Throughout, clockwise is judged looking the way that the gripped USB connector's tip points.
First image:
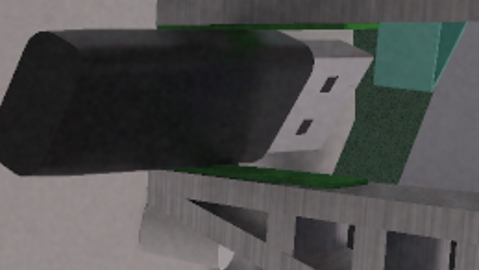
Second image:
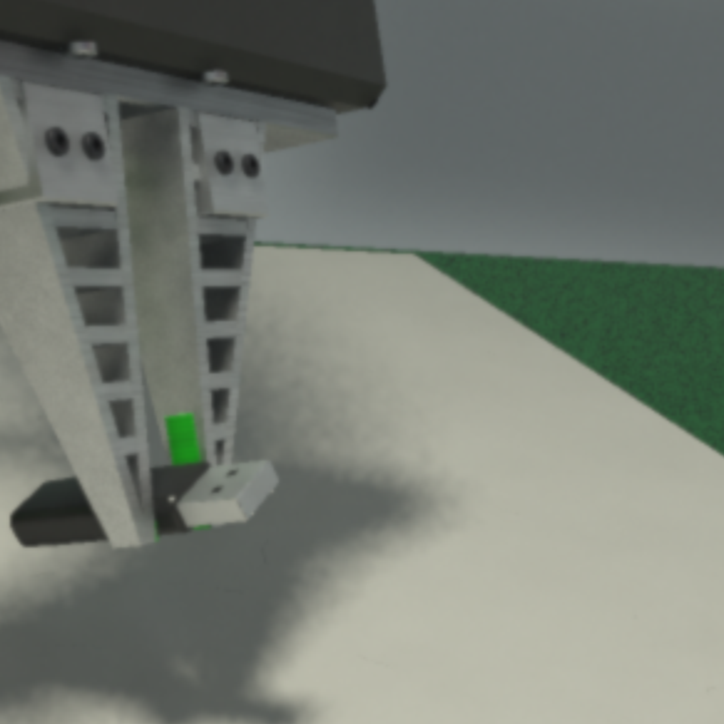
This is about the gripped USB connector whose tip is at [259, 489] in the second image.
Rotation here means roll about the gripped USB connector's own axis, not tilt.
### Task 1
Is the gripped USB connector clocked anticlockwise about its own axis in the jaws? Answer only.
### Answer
No
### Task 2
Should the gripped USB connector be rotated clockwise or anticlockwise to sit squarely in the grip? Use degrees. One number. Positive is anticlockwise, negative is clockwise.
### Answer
25
